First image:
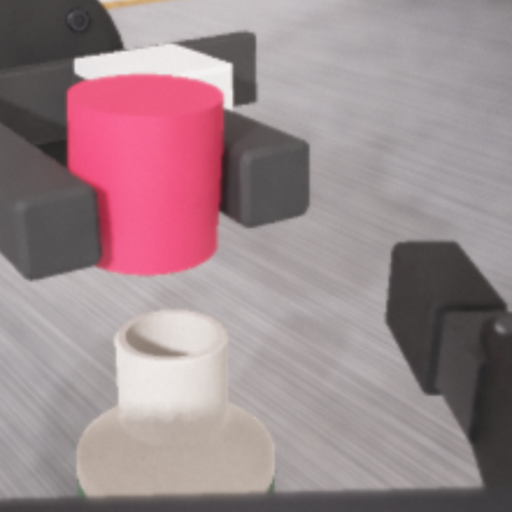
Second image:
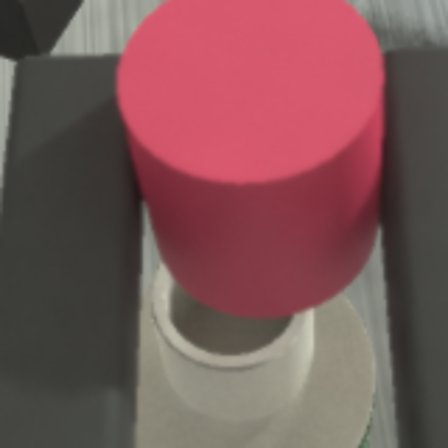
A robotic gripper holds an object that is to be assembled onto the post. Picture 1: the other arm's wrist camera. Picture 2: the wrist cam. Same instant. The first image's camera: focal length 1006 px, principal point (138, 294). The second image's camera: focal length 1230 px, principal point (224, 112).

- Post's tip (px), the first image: (171, 334)
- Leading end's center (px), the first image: (144, 244)
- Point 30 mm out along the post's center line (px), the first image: (166, 168)
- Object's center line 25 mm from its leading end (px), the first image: (146, 94)
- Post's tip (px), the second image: (231, 292)
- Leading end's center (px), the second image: (265, 218)
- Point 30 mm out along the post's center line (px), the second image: (217, 157)
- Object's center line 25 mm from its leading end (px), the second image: (249, 72)
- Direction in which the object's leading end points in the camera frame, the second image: [0.09, 0.59, 0.80]
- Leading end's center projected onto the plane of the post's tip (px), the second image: (269, 291)
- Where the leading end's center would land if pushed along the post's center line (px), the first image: (148, 340)
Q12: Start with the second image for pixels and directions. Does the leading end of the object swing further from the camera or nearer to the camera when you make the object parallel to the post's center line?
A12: Further
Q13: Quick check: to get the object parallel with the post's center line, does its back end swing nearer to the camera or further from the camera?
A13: Nearer
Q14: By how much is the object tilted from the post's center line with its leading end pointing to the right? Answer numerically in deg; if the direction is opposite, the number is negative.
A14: 2
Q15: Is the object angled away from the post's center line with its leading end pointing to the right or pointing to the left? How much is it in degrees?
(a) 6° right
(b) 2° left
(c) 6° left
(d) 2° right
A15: d
